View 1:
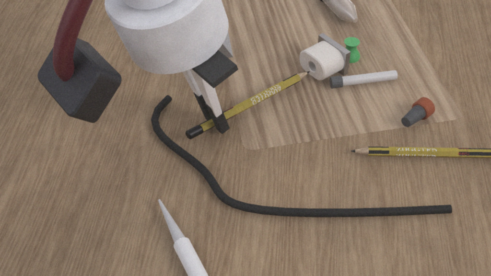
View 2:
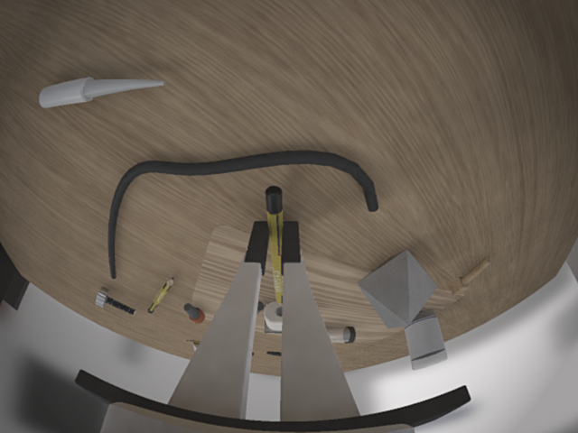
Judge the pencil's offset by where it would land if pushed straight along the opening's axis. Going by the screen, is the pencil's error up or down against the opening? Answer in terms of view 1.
The error is down on the screen.
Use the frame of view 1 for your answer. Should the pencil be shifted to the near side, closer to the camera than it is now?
Yes
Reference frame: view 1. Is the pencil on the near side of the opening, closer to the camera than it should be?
No
